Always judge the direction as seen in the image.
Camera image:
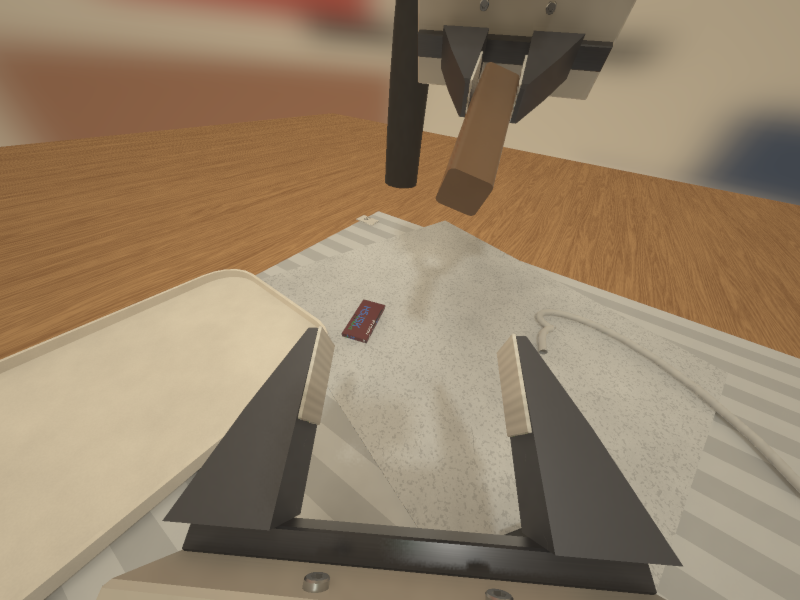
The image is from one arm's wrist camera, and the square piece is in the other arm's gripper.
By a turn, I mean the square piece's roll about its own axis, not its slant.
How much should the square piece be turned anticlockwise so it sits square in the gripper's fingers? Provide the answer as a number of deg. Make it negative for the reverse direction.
+16
